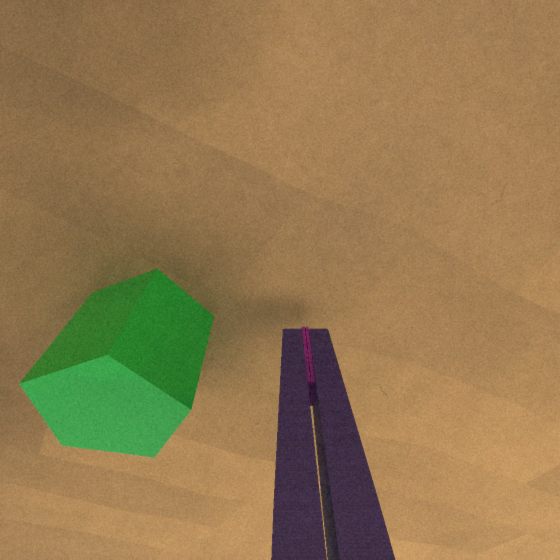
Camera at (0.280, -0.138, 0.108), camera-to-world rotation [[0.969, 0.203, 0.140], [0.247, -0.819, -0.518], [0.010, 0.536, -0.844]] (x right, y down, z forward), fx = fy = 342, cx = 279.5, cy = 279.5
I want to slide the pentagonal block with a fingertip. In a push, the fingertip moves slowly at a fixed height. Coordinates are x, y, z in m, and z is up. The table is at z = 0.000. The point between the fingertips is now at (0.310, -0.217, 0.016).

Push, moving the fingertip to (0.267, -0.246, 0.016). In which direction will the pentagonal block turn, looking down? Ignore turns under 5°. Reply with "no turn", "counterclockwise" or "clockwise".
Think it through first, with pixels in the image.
The push goes from (304, 337) to (175, 373).
In the image, it goes mostly left.
The center of mass is at (134, 359). Projected to the push's height, it's at (140, 347).
The push's line passes below the center of mass.
Pushing left, below the center of mass, turns it clockwise.
Answer: clockwise
